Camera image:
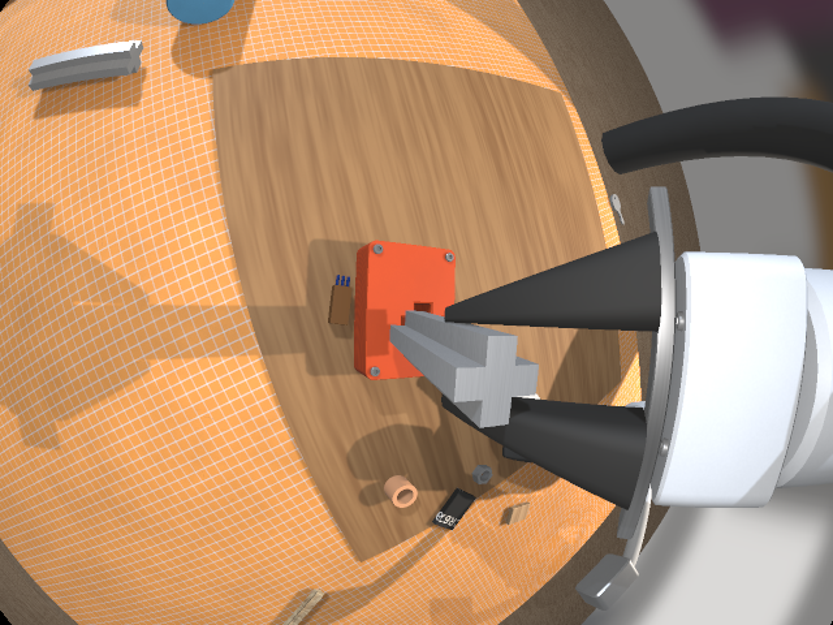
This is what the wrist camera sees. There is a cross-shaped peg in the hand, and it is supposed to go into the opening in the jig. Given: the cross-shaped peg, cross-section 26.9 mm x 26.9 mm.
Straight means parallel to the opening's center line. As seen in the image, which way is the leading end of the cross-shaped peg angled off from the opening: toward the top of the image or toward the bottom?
top
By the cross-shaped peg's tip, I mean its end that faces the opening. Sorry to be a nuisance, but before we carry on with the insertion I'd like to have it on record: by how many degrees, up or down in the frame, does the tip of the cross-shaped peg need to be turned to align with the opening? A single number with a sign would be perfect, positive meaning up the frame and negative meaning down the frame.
-5.0°
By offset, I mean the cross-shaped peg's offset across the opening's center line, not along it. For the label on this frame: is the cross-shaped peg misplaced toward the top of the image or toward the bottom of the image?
Bottom
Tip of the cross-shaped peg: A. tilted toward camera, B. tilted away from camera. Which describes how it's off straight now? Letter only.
B
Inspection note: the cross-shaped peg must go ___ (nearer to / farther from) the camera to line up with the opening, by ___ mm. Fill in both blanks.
Farther from, 12.4 mm
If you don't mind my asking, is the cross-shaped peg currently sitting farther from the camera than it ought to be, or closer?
closer
